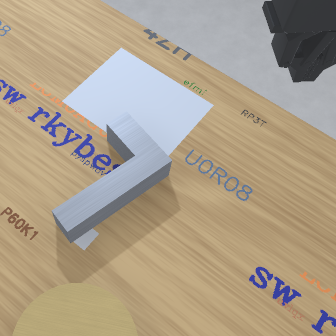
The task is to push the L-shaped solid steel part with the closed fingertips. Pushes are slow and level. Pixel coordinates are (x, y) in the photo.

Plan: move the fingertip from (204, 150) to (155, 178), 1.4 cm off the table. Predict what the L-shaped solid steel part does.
It slides, and turns clockwise by about 20° (seen from above).

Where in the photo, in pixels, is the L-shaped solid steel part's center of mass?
(118, 177)
